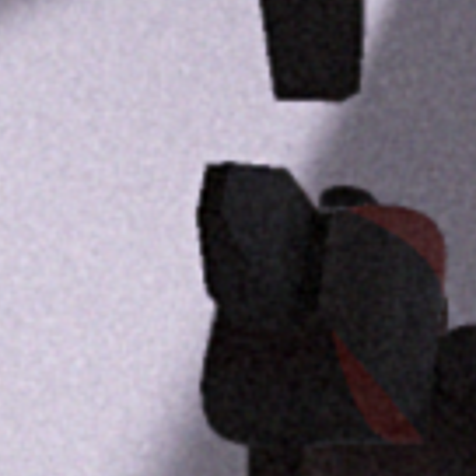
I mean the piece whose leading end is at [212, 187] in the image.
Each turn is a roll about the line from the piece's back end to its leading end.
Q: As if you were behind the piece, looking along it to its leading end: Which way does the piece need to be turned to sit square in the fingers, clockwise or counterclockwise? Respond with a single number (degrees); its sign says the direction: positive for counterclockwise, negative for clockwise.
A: -18
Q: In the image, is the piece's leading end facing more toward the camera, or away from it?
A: toward
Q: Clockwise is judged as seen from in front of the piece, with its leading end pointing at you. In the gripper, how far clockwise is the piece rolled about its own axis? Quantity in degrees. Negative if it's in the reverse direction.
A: 18
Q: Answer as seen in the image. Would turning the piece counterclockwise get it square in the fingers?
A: yes
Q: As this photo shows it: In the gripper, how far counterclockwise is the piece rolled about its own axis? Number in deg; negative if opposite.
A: -18
